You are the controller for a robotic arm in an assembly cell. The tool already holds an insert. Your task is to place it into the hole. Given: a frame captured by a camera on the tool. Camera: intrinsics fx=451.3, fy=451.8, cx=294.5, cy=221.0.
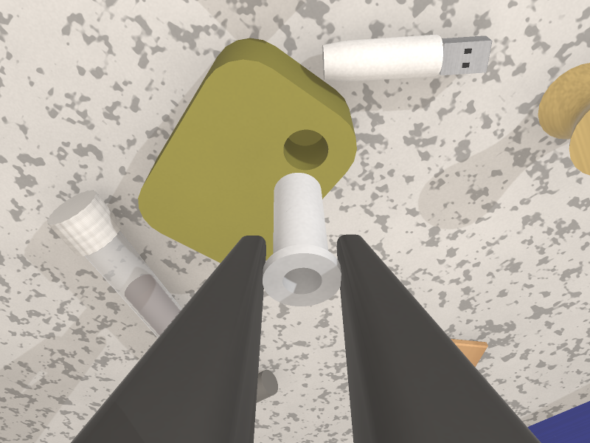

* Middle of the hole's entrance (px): [305, 150]
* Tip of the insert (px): [297, 192]
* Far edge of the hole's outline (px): [306, 170]
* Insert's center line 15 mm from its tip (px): [300, 241]
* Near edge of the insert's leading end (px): [297, 172]
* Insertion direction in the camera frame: [0.00, -0.60, 0.80]
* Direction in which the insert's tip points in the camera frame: [-0.03, -0.66, 0.75]
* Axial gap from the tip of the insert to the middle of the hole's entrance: 26 mm
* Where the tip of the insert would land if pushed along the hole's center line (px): [297, 136]
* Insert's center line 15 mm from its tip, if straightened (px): [297, 236]

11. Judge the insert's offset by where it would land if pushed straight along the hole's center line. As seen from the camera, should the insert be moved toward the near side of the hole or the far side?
far

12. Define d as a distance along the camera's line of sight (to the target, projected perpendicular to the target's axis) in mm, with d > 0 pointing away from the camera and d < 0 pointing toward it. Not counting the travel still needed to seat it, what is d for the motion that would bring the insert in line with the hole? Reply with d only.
4

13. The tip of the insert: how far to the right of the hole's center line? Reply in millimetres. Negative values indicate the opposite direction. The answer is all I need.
-2

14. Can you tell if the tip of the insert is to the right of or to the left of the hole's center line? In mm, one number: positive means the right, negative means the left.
-2

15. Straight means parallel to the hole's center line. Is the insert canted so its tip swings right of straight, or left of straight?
Left

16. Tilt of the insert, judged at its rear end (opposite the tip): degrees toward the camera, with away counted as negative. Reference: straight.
-5°
